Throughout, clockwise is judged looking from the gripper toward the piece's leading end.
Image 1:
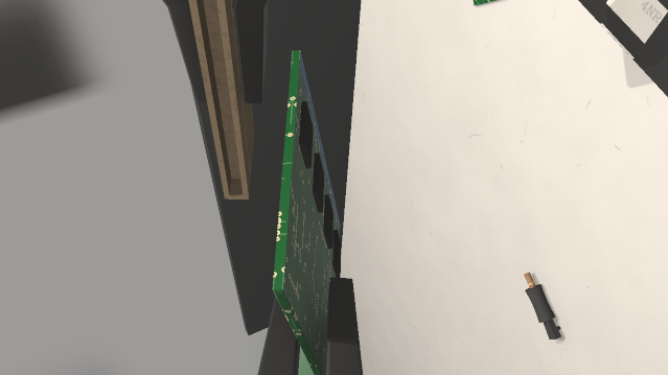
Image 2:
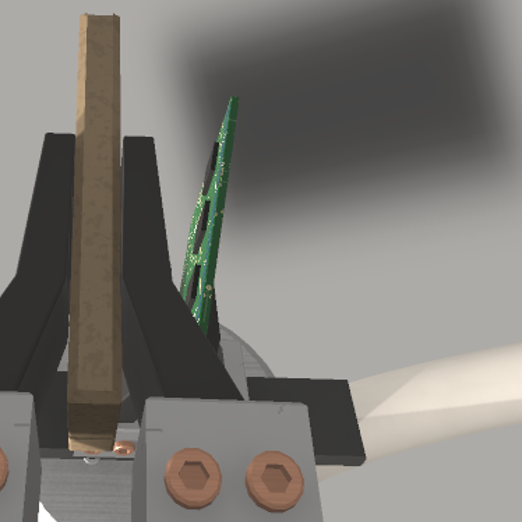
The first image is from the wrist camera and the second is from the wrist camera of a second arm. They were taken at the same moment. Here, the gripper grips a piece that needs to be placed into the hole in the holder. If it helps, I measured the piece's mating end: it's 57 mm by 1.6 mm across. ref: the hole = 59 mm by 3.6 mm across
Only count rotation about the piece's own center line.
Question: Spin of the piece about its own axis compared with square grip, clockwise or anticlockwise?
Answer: Anticlockwise
